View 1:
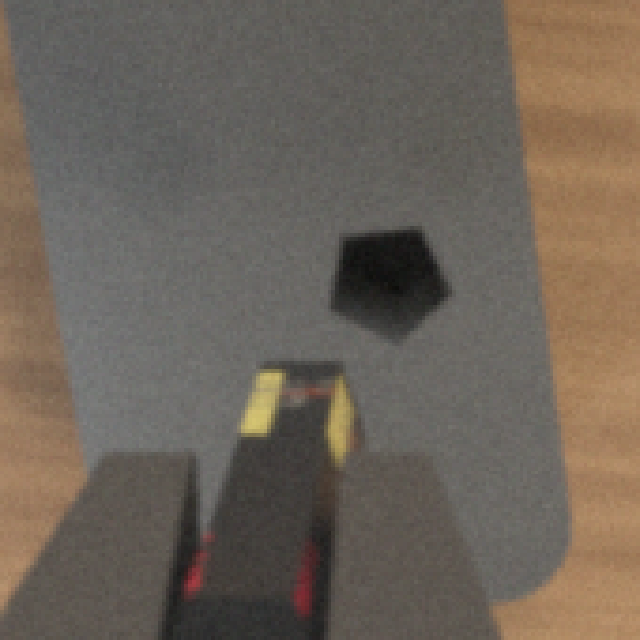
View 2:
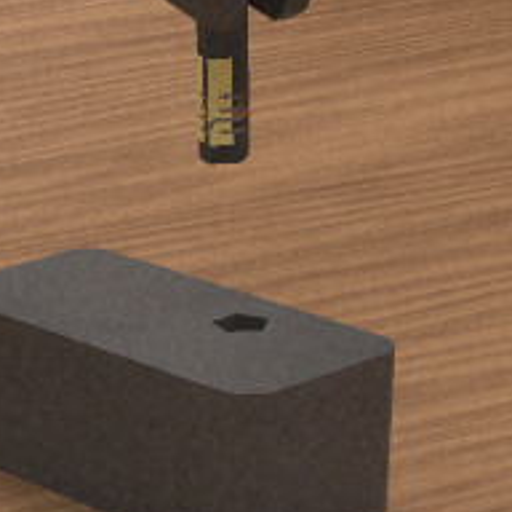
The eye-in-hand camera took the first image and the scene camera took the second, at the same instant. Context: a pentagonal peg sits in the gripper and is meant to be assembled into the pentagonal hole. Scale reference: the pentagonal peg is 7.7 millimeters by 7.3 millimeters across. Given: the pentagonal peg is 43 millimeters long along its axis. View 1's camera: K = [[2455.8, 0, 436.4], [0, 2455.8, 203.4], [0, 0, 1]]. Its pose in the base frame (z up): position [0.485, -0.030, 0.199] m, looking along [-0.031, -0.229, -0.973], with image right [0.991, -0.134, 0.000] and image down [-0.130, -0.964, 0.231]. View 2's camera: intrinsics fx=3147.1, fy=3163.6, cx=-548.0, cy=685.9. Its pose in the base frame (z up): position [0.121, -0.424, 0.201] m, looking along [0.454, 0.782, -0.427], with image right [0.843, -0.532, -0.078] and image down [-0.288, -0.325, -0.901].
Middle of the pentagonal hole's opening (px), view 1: [387, 283]
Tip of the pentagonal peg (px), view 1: [303, 414]
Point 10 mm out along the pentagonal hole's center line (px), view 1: [385, 322]
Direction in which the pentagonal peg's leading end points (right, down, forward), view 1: [0.01, -0.17, 0.99]
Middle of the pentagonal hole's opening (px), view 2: [241, 322]
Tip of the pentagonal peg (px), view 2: [224, 158]
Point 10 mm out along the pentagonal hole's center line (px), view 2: [243, 263]
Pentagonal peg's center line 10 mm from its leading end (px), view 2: [223, 94]
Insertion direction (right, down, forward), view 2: [0.08, 0.90, 0.43]
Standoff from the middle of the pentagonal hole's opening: 28.1 mm
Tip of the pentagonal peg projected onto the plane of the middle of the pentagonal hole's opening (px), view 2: [220, 329]
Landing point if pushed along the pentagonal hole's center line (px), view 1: [323, 291]
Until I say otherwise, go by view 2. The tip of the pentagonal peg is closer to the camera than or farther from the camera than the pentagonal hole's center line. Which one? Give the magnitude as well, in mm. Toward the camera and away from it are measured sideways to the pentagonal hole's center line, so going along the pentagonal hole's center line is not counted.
3.3 mm closer
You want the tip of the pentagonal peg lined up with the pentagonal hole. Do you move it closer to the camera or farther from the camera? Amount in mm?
3.3 mm farther
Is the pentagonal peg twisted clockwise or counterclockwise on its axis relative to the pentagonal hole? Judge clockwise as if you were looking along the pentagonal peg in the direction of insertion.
Clockwise
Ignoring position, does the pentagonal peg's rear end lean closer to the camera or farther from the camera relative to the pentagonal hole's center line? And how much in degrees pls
2° farther
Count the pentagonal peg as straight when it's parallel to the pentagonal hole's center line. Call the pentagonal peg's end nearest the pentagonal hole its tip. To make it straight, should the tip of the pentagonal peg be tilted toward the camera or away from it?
The tip should be tilted 2° away from the camera.
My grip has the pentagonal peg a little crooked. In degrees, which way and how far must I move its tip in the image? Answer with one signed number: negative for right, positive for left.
3°
